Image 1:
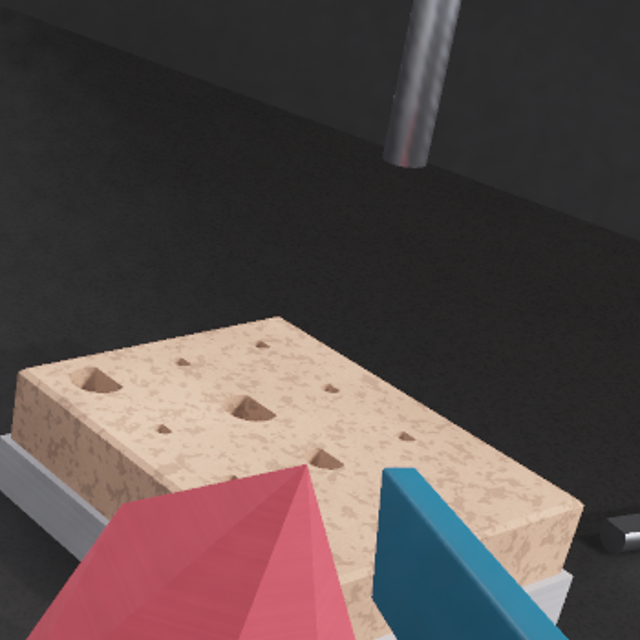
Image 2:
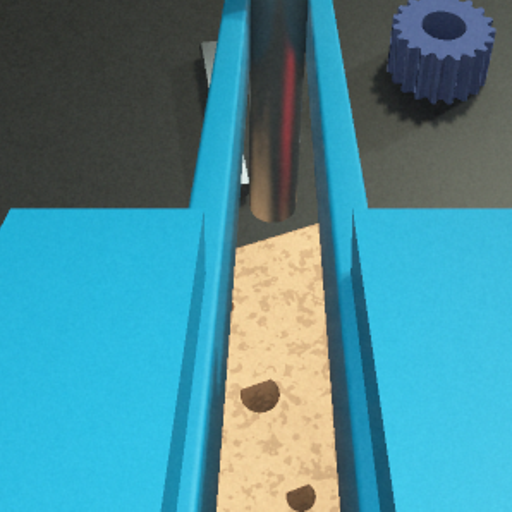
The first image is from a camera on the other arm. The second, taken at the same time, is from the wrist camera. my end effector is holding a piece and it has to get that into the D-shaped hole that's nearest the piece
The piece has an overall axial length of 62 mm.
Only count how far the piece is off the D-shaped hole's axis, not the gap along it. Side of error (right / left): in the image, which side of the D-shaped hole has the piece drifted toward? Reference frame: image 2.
Right
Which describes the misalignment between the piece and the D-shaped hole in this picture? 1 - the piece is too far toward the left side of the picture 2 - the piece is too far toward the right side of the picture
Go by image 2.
2
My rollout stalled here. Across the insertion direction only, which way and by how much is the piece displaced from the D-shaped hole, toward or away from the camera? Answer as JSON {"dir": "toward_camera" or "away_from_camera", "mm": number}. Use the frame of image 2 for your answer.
{"dir": "away_from_camera", "mm": 1}
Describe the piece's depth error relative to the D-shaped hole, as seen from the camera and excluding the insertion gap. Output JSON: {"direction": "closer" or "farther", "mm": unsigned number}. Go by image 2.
{"direction": "farther", "mm": 1}
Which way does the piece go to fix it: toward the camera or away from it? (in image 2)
Toward the camera, 1 mm.
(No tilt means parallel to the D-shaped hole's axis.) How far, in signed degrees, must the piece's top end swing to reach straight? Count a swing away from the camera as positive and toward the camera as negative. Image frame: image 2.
+2°
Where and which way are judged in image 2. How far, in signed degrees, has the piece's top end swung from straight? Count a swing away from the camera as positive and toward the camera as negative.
-2°
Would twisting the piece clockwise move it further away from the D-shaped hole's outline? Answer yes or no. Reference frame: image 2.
Yes
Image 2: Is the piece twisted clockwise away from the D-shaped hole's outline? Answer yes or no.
Yes
